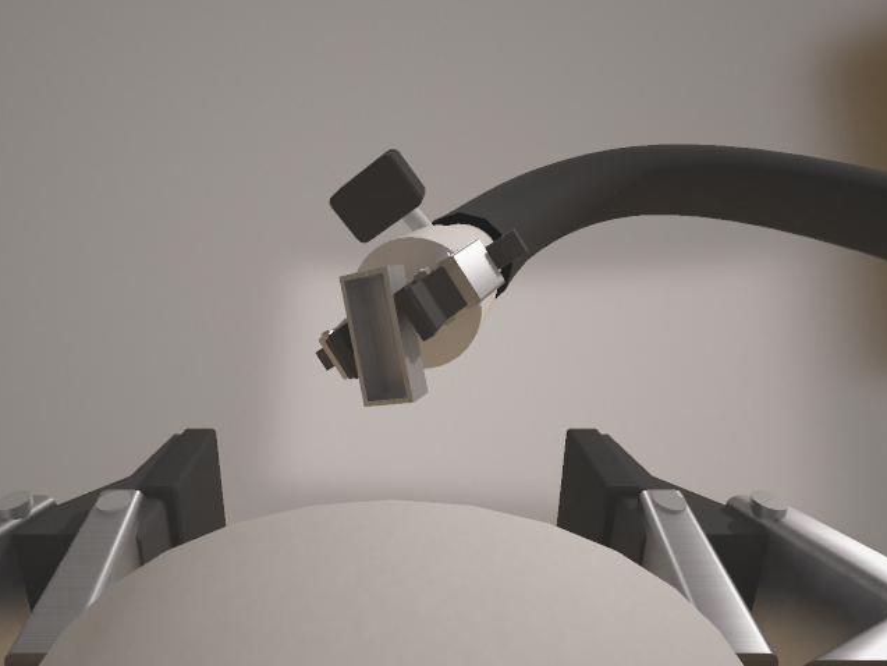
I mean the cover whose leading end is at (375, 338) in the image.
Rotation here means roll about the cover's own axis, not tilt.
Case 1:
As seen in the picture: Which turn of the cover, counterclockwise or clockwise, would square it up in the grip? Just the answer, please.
counterclockwise
